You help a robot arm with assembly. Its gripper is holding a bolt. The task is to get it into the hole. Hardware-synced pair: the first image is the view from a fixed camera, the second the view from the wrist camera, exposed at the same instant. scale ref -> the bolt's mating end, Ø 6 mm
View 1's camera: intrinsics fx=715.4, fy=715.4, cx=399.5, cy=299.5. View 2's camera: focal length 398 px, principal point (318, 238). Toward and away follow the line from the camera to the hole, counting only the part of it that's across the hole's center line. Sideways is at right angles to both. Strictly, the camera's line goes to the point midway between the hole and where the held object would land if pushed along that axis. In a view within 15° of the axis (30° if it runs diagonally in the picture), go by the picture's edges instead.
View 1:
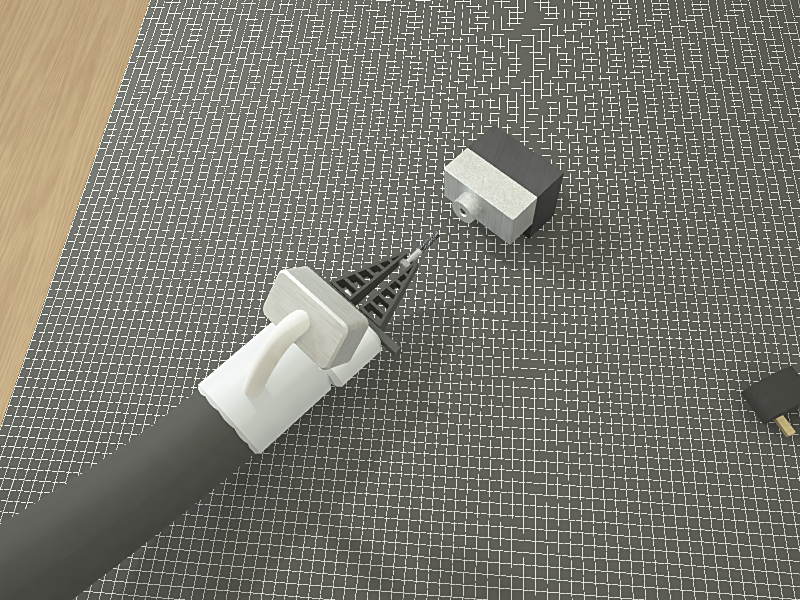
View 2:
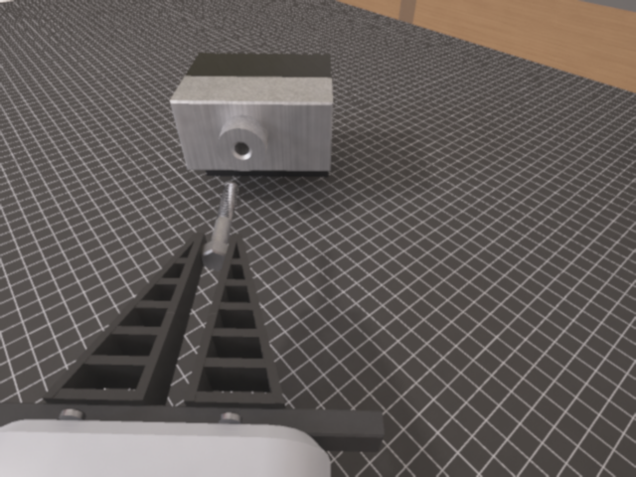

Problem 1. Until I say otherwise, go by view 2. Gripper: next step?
It's lined up and straight, so guide it straight in.
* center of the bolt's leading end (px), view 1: (437, 234)
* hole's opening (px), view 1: (462, 212)
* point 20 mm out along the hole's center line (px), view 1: (445, 227)
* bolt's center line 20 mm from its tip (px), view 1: (421, 249)
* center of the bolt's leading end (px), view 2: (231, 188)
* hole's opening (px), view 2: (241, 150)
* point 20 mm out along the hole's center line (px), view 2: (235, 175)
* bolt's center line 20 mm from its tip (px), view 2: (224, 219)
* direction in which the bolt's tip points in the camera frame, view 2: [-0.02, -0.68, 0.73]
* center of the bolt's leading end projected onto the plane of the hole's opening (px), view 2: (241, 150)
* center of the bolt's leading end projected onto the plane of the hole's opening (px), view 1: (462, 212)
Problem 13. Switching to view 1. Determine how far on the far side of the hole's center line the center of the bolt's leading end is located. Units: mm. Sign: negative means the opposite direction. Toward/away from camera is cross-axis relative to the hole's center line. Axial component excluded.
0
